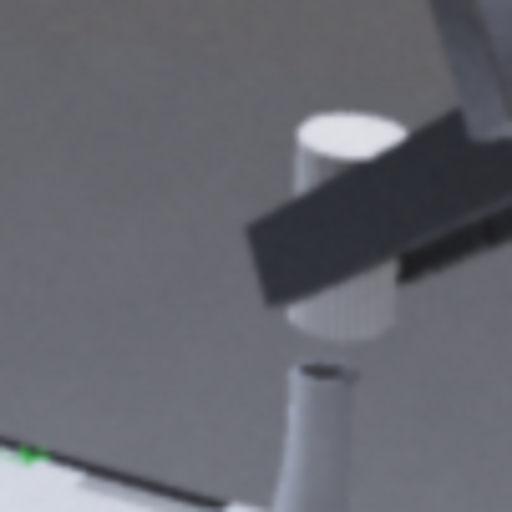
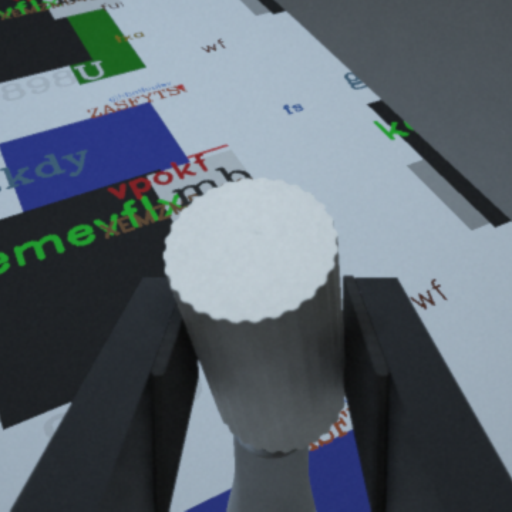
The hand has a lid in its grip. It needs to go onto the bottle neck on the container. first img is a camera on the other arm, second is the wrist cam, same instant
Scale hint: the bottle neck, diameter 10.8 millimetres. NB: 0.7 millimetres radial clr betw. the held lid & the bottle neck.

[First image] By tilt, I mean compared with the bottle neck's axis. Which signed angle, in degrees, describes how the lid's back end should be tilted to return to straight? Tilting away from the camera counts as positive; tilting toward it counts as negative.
+10°

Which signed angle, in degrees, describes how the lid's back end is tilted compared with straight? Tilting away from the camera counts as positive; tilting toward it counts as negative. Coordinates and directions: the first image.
-10°

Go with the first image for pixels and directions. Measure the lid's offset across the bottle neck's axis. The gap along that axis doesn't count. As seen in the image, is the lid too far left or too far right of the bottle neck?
Too far right

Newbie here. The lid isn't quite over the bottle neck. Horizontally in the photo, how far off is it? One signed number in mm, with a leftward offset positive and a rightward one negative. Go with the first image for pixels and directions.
-2 mm
